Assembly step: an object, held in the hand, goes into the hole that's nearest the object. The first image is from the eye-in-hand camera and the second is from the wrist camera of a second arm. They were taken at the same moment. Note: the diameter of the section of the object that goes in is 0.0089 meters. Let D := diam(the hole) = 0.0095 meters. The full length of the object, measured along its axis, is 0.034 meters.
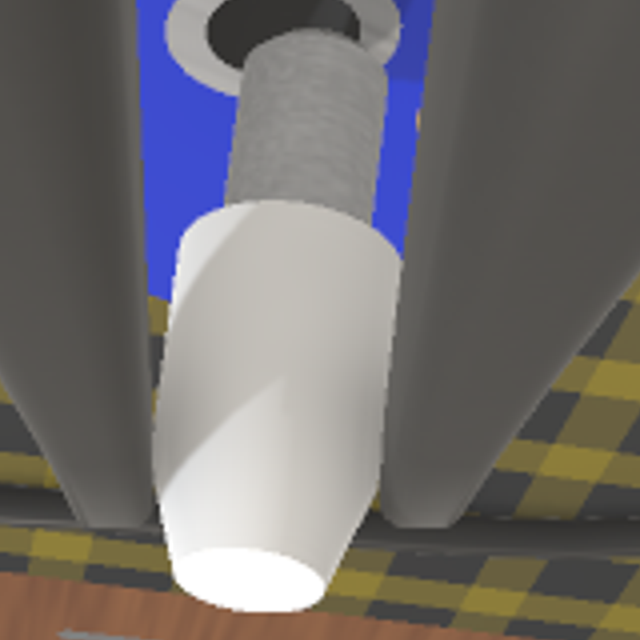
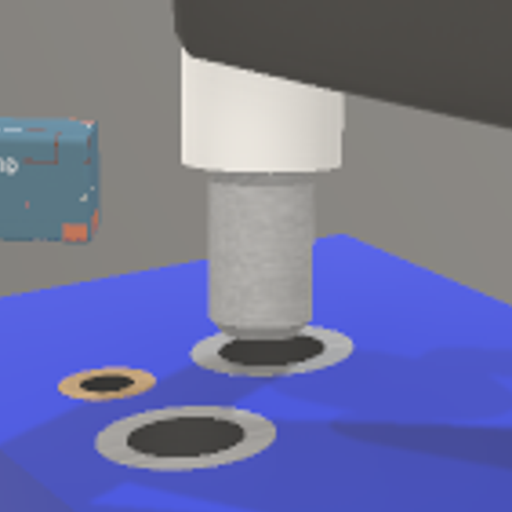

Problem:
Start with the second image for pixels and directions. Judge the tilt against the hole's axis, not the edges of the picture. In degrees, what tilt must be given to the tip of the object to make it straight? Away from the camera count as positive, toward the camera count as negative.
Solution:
+6°

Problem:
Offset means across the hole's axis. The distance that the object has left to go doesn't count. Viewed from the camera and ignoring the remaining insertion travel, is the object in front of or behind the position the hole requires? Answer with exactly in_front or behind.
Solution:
in_front
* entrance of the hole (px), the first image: [283, 31]
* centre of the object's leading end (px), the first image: [317, 60]
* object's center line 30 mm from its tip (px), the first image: [258, 510]
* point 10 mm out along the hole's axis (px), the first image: [284, 176]
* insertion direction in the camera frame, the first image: [0.00, -0.96, 0.27]
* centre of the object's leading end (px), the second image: [260, 333]
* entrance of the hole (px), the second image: [272, 349]
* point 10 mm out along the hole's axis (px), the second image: [266, 234]
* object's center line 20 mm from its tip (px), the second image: [262, 86]
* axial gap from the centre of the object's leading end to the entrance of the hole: 2.0 mm
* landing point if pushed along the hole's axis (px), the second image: [261, 356]
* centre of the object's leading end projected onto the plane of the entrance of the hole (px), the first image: [317, 31]
